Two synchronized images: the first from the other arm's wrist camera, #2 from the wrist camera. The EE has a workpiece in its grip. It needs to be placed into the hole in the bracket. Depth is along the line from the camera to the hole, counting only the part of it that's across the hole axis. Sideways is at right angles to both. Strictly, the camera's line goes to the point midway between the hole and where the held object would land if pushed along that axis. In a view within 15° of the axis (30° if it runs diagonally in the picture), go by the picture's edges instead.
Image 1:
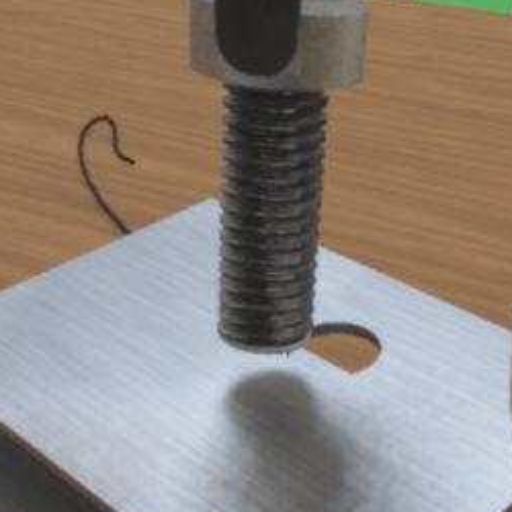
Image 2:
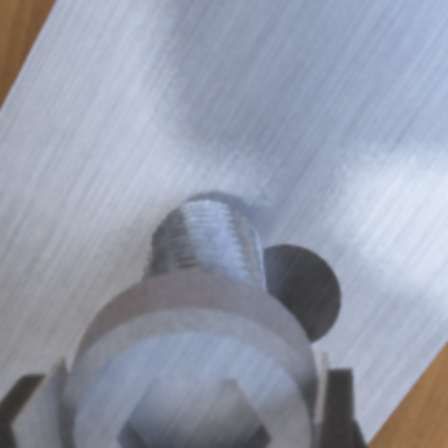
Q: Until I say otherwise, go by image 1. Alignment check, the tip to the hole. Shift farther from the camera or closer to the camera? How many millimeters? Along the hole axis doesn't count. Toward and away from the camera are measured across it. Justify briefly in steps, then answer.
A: Image 1: tip at (264, 334), hole at (334, 348)
Image 2: tip at (206, 252), hole at (287, 297)
Let g be the gap along the axis, d the offset away from image 1's camera, and s the offset to the right in image 1
s ≈ -14.5 mm
In image 1 it looks 3.6 mm out along the axis: 0.82 g + 0.57 d + 0.02 s = 3.6
In image 2 it looks -16.4 mm across the axis (right is positive): 0.83 d + 0.56 s = -16.4
Solving: g = 11.7 mm, d = -10.0 mm
Answer: farther, 10.0 mm
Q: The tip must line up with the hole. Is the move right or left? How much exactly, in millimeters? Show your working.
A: Tip at (264, 334), hole at (334, 348)
Gap along the axis ≈ 11.8 mm
Pushed straight in, it lands at (269, 380)
Its miss has a component of 66.8 px left
Scale that way ≈ 4.62 px/mm
Offset = 66.8 / 4.62 = 14.5 mm
Answer: right, 14.5 mm
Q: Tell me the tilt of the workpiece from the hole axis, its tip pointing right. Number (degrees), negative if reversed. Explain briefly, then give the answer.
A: Tip at (264, 334)
50 mm back along its center line: (276, 87)
If it were straight, that would be at (240, 97)
The difference has a component of 35.5 px right
At about 5.66 px/mm, that's 35.5 / 5.66 = 6.3 mm
Its rear end leans asin(6.3 / 50) = 7° that way, so its tip points left
Answer: -7
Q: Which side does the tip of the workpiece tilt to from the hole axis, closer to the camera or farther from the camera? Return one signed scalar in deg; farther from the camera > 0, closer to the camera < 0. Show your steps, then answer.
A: If it were straight, the workpiece would be seen about 56° from end-on
It's seen about 64° from end-on
Its rear end leans 64 - 56 = 8° farther from the camera, so its tip points closer to the camera
Answer: -8
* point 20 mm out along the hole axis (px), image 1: (330, 270)
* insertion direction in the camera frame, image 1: [0.01, 0.81, 0.59]
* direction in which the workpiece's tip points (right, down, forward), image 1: [-0.10, 0.88, 0.47]
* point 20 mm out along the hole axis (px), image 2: (276, 329)
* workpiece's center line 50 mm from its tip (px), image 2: (198, 374)
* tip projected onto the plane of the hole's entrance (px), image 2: (218, 237)
